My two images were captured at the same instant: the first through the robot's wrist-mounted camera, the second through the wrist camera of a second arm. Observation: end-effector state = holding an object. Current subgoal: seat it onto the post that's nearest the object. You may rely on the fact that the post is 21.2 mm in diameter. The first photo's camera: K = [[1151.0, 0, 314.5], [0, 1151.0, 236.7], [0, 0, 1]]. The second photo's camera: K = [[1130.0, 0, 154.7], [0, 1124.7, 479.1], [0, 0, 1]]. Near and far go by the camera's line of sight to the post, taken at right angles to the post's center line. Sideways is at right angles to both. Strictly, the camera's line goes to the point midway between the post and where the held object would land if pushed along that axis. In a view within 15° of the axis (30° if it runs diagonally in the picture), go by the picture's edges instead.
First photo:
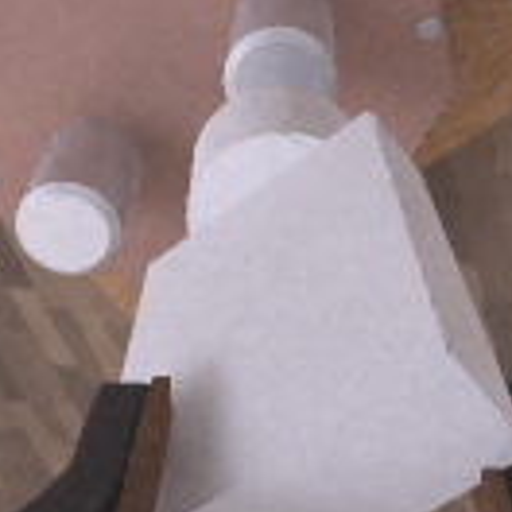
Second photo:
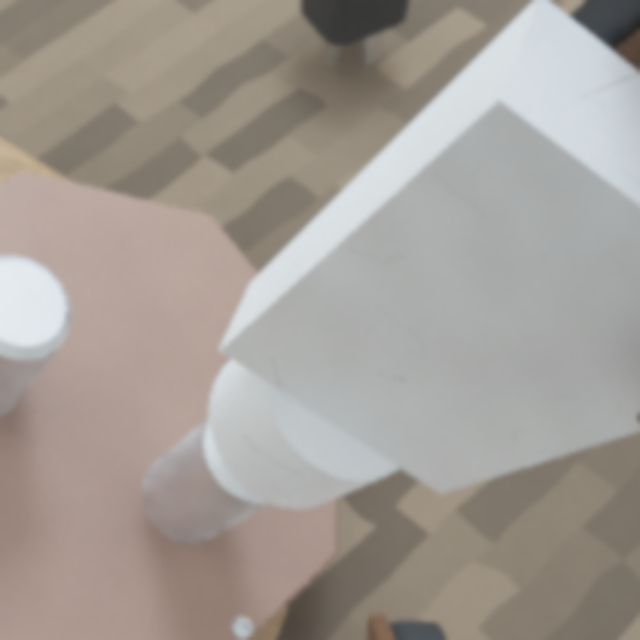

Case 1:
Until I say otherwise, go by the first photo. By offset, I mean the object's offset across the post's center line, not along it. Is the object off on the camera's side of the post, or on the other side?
the other side

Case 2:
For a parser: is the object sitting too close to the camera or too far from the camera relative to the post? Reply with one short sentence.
It is too far from the camera.

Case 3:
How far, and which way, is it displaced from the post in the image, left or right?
1.2 mm right

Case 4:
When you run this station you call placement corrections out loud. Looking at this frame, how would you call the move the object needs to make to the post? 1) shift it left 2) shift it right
1

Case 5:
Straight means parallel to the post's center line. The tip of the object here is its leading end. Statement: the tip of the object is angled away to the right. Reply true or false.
false
